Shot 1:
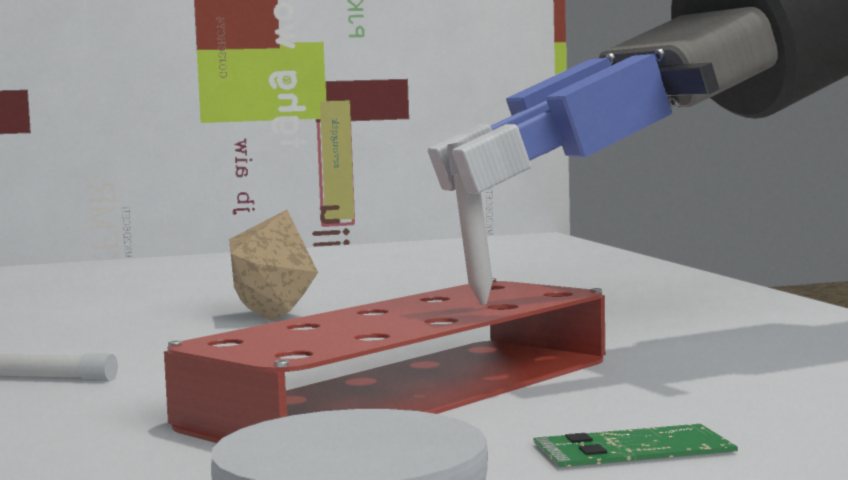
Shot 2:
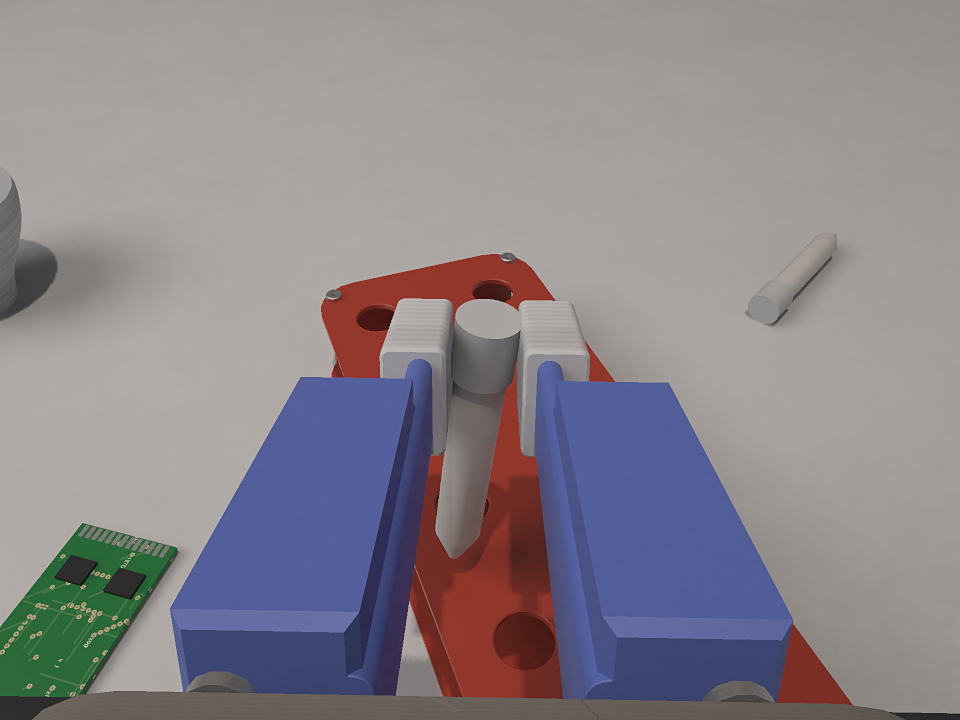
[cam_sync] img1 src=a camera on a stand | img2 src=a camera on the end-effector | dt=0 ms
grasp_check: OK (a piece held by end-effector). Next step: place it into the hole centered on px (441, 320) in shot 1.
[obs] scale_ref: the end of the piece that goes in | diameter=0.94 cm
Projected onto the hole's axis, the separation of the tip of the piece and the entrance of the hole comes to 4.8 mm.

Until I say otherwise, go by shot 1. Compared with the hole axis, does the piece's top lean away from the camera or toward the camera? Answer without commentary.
away

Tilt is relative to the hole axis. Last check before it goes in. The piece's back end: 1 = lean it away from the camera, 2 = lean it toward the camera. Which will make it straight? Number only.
2

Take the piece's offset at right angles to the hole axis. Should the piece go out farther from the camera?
No

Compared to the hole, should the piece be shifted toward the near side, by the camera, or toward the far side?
Toward the near side, 7 mm.

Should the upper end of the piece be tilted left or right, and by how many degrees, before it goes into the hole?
Right, 6 degrees

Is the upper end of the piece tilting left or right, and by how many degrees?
Left, 6 degrees
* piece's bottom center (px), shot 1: (483, 304)
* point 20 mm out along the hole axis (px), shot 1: (439, 268)
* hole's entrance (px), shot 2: (462, 502)
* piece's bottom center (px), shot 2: (454, 554)
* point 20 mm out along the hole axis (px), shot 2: (461, 445)
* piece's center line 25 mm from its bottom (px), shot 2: (466, 473)
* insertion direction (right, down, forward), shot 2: [-0.01, 0.74, 0.67]
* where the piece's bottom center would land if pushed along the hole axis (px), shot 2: (454, 567)
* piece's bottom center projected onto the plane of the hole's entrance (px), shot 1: (483, 316)

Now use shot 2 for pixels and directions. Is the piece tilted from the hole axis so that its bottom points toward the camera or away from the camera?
toward
